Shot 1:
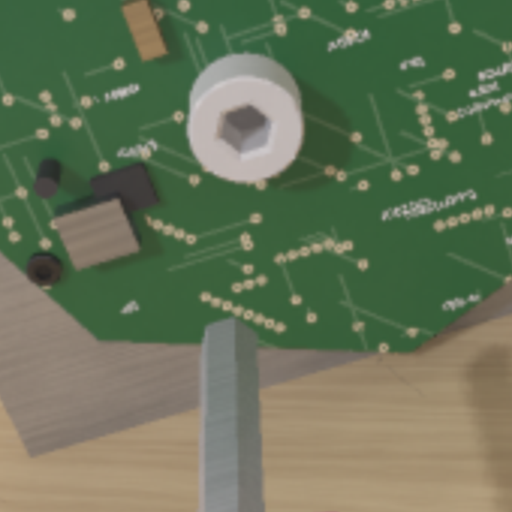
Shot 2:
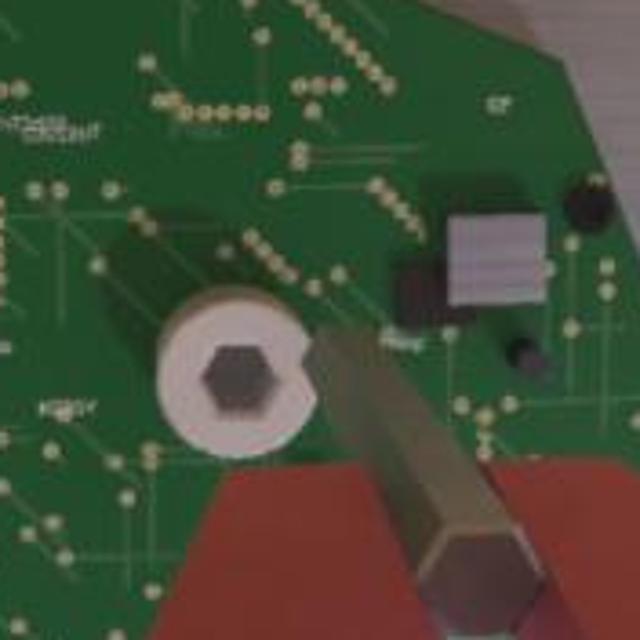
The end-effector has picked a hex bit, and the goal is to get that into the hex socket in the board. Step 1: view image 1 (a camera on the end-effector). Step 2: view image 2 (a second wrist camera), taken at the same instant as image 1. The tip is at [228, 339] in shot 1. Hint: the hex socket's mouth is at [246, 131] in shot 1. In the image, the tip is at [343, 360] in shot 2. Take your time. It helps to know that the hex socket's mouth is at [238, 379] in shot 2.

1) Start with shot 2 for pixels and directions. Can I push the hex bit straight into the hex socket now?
No. Move the hex bit 5.8 mm left and 9.1 mm toward the bottom of the picture. Then guide it straight in.
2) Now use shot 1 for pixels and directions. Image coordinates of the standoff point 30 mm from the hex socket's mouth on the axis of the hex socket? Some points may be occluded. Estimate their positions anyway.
[250, 233]
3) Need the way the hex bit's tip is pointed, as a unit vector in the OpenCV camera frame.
[-0.05, -0.46, 0.89]
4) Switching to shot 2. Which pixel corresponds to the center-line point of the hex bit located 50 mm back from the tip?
[455, 544]
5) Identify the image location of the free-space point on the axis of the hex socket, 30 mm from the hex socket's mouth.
[260, 453]
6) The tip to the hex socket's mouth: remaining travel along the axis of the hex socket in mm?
37.0 mm
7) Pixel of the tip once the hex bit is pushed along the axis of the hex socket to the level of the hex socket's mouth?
[299, 288]
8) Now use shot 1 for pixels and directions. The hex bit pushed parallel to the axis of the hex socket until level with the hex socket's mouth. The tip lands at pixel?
[227, 199]
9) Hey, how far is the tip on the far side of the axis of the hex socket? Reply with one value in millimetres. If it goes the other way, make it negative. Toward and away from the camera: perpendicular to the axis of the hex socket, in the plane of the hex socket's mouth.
10.4
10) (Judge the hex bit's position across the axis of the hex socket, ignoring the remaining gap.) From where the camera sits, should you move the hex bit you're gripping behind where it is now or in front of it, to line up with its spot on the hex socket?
In front
